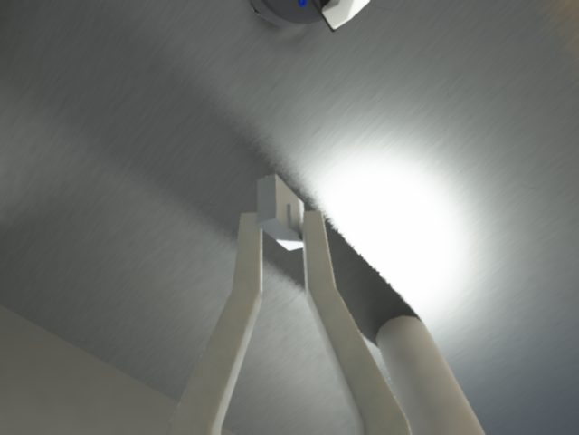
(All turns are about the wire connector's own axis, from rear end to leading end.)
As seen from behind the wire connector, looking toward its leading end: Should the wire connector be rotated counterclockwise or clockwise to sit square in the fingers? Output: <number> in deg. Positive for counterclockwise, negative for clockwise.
-27.6
